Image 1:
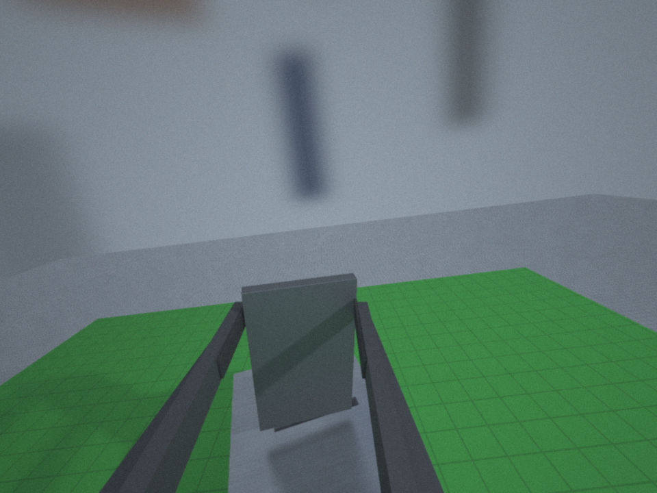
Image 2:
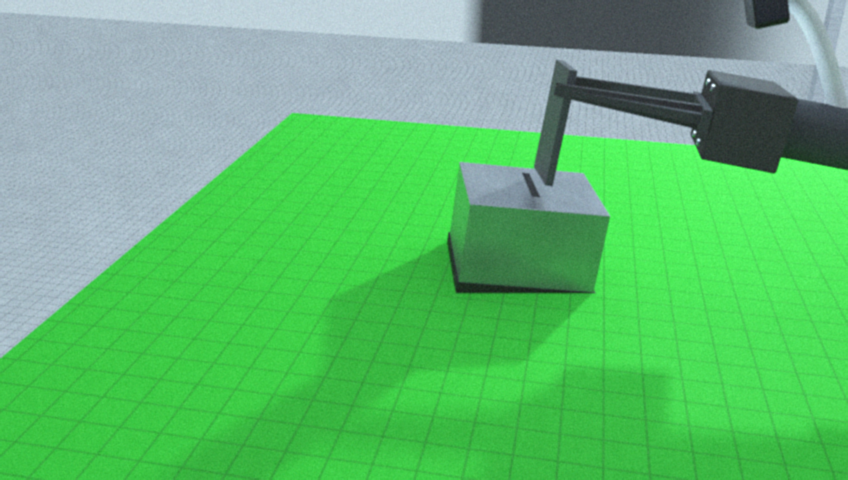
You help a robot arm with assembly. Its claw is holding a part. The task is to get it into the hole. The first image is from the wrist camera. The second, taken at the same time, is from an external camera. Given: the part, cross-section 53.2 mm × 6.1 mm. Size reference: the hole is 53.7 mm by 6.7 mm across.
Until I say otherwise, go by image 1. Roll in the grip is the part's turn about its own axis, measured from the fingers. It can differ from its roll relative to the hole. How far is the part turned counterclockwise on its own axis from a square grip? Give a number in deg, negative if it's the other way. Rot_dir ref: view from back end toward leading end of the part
15

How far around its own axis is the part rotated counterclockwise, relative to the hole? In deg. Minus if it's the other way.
-1

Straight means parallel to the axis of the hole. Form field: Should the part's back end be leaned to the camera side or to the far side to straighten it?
The back end should be leaned 2° to the far side.

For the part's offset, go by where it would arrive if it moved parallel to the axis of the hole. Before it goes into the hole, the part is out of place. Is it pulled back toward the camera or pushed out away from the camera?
Pulled back

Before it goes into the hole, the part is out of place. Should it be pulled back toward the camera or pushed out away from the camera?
Pushed out
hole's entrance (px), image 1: (316, 413)
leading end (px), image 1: (306, 415)
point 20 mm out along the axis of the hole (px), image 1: (313, 389)
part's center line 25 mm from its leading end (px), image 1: (305, 383)
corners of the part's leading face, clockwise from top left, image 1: (259, 421), (348, 400), (351, 409), (260, 431)
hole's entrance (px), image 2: (530, 184)
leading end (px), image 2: (542, 176)
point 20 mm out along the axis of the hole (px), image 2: (534, 160)
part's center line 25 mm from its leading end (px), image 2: (549, 145)
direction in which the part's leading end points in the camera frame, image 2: [-0.16, 0.93, 0.33]
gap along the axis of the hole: 10.0 mm
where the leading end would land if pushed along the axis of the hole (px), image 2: (540, 188)
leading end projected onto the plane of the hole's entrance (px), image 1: (308, 427)
